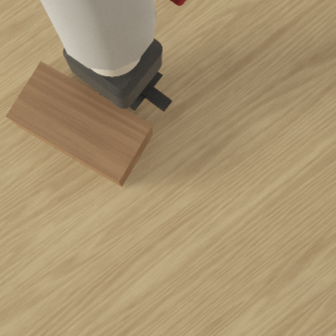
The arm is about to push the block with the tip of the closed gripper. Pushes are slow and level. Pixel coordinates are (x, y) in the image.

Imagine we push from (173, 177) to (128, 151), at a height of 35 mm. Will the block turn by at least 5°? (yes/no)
no
